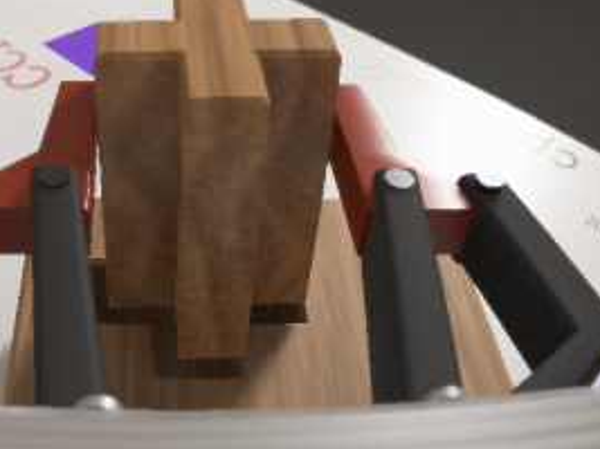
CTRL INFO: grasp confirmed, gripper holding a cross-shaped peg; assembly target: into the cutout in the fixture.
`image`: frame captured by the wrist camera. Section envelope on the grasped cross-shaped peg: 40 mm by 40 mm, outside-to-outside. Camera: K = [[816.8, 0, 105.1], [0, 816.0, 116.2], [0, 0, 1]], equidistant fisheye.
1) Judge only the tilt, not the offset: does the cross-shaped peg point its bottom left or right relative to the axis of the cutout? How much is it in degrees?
right, 2 deg
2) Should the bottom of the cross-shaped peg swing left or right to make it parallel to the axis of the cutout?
left
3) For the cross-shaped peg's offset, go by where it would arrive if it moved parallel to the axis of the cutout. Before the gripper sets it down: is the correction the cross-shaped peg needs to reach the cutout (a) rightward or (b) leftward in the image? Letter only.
b
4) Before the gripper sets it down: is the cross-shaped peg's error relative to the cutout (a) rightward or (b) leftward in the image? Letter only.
a
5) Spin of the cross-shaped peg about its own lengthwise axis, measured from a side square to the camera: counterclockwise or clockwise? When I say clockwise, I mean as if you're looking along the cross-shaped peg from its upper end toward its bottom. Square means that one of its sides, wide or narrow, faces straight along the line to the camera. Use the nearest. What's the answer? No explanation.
counterclockwise
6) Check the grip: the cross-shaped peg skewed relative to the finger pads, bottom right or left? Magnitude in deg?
right, 2 deg
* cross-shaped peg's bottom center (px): (205, 286)
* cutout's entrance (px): (193, 291)
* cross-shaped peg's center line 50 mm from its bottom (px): (214, 81)
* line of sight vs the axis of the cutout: 44 deg
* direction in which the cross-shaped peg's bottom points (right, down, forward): [0.04, 0.83, 0.56]
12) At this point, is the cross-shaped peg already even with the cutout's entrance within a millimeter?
yes
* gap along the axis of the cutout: 0.8 mm
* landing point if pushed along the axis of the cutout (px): (205, 289)
